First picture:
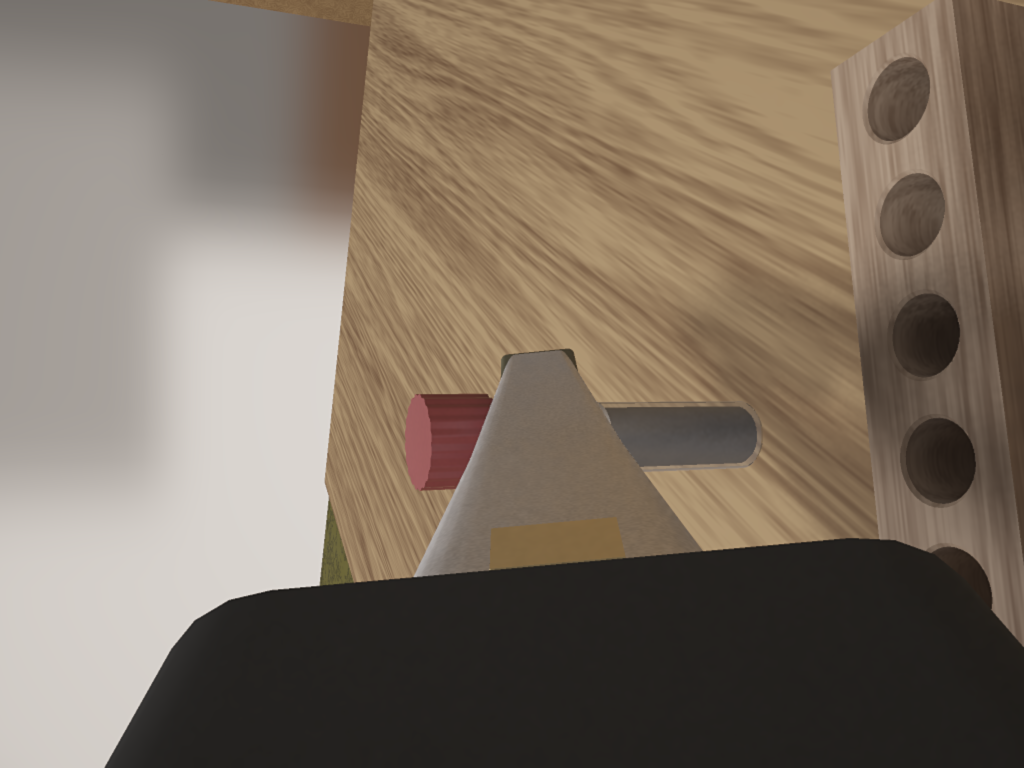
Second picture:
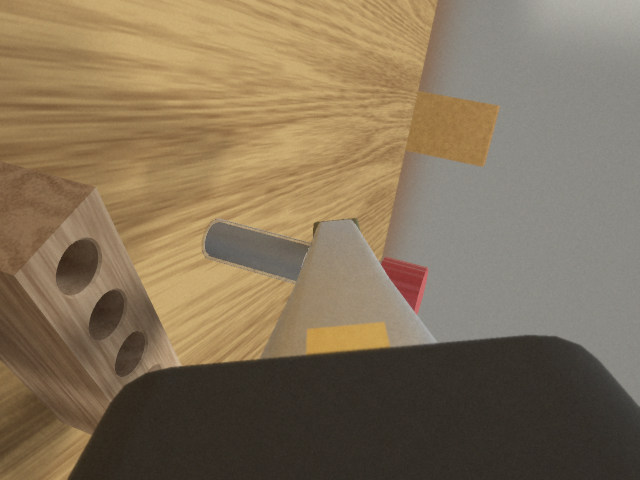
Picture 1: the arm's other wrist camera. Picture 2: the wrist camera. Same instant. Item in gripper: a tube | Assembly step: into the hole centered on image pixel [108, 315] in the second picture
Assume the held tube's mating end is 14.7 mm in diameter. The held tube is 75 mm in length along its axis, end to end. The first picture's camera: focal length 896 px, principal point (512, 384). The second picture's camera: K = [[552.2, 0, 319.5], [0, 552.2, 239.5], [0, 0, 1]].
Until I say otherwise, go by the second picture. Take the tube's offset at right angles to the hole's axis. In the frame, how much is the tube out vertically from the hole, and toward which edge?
33.1 mm, toward the top edge
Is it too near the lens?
No
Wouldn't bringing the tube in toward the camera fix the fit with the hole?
Yes
